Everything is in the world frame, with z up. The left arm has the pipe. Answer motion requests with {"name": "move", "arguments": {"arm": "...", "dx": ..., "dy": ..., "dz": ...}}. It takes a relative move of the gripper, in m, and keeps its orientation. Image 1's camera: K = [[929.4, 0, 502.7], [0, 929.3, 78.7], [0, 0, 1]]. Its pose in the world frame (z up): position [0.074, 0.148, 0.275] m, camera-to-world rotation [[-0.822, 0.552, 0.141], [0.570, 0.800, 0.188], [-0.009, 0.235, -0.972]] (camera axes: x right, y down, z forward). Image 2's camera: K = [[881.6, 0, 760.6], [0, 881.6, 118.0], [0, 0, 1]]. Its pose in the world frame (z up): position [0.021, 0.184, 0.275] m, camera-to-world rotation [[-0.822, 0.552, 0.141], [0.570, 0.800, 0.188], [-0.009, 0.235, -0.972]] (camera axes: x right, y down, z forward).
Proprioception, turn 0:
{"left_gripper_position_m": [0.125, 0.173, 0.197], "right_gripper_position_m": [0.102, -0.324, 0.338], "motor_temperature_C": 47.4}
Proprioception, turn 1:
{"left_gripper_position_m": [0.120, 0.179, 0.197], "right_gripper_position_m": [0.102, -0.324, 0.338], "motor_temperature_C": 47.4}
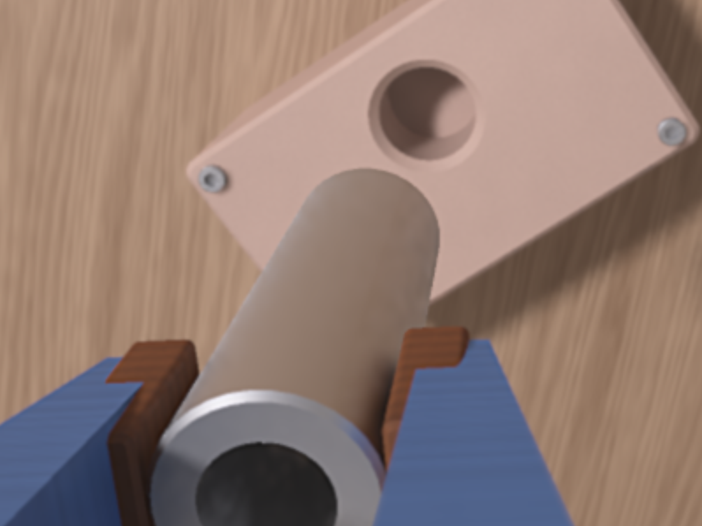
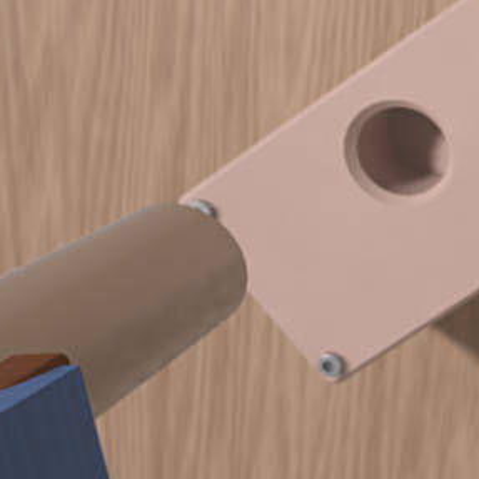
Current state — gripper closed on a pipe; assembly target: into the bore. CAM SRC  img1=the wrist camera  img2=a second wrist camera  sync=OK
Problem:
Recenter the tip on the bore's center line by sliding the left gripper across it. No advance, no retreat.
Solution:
{"name": "move", "arguments": {"arm": "left", "dx": 0.001, "dy": 0.004, "dz": 0.000}}
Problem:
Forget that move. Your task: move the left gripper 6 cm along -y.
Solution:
{"name": "move", "arguments": {"arm": "left", "dx": 0.000, "dy": -0.060, "dz": 0.000}}
